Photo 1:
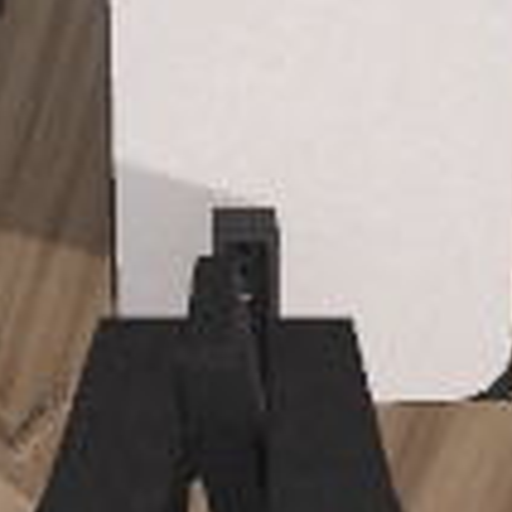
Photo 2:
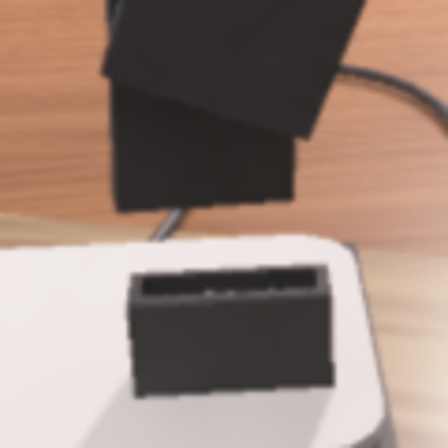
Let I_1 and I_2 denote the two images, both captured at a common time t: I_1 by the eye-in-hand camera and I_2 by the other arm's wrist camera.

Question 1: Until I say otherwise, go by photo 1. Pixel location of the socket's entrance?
(246, 318)
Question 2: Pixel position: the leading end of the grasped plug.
(230, 331)
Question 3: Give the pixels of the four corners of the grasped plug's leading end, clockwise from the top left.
(194, 256), (235, 249), (265, 403), (226, 409)
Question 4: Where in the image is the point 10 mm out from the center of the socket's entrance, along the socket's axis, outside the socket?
(247, 344)
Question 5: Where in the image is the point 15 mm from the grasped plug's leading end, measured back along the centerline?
(227, 384)
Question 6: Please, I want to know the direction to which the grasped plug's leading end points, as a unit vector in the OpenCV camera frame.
[0.01, -0.27, 0.96]
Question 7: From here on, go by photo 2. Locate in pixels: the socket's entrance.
(229, 282)
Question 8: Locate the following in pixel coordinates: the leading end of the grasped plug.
(203, 200)
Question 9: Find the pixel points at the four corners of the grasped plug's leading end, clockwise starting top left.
(110, 197), (286, 185), (295, 203), (115, 216)
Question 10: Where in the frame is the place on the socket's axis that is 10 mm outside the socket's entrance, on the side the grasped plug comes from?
(224, 205)
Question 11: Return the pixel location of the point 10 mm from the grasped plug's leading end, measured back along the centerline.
(203, 118)
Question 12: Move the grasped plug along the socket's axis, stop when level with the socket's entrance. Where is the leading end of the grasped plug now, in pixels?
(209, 291)
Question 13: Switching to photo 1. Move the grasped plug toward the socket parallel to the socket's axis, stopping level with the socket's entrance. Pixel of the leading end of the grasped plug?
(229, 301)
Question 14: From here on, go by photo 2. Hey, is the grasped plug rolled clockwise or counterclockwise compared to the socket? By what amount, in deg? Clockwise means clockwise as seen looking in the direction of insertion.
10.3° counterclockwise
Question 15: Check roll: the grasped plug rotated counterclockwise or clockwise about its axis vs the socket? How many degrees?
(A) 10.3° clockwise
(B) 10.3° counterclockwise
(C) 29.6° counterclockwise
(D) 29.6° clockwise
B
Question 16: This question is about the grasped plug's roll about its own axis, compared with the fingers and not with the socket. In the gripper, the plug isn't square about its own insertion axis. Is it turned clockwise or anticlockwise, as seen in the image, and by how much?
anticlockwise, 10.3°
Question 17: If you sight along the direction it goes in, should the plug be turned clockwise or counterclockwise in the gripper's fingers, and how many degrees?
Clockwise, 10.3 degrees
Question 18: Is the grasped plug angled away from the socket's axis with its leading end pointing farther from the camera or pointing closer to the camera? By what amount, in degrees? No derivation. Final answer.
2.0° farther
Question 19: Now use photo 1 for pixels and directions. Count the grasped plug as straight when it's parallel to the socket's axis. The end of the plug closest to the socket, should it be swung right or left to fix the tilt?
It should be swung left.
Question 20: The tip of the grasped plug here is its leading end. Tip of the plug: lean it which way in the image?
Left
